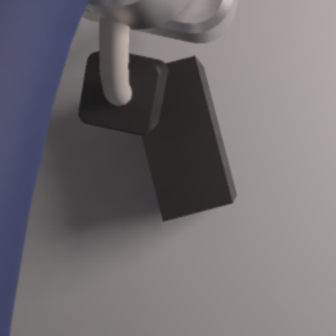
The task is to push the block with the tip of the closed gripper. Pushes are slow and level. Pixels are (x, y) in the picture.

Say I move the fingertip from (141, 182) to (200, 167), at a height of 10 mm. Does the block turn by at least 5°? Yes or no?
Yes
